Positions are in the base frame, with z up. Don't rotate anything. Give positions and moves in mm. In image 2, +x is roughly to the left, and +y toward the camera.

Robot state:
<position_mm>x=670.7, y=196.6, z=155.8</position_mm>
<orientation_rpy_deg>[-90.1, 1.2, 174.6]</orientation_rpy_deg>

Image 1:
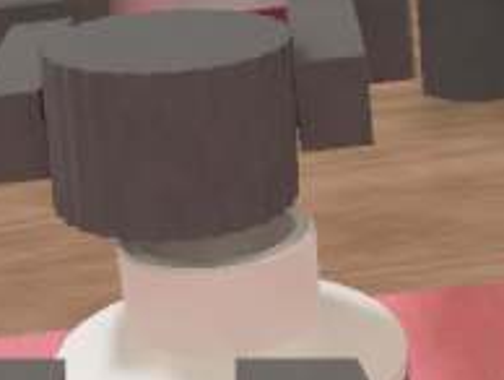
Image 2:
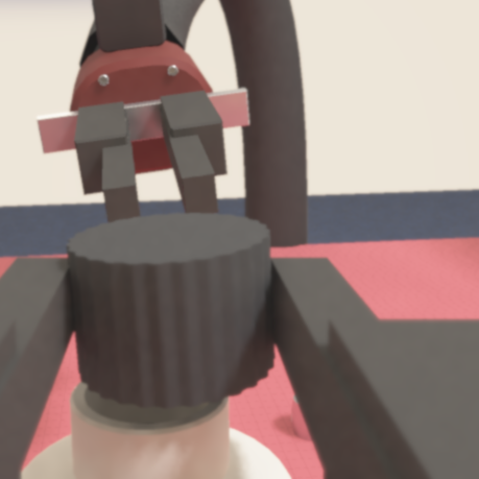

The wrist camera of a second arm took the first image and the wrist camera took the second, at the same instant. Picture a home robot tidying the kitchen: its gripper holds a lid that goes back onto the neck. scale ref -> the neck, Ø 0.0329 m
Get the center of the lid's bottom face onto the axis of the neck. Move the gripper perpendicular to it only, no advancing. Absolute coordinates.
x=676.4, y=196.2, z=155.8
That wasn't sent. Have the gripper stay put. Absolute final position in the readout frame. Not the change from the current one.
x=670.7, y=196.6, z=155.8
